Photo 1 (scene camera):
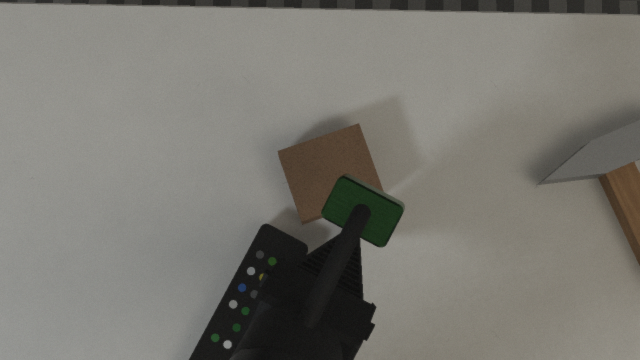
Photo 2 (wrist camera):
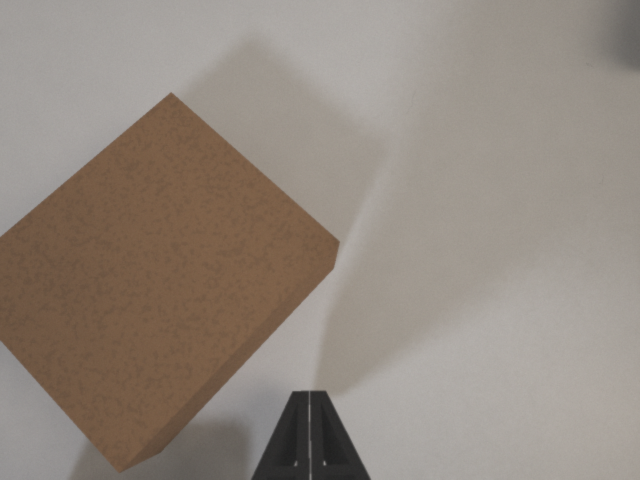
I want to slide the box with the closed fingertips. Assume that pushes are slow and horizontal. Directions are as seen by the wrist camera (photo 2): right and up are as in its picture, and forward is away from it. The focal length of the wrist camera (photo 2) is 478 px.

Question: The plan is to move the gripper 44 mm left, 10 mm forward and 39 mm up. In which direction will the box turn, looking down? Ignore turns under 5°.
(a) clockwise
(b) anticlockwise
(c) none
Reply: c

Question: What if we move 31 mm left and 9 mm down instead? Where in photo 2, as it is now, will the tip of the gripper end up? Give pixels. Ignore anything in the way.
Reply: [194, 447]

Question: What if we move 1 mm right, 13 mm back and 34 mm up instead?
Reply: [312, 297]

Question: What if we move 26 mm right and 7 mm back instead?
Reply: [410, 424]
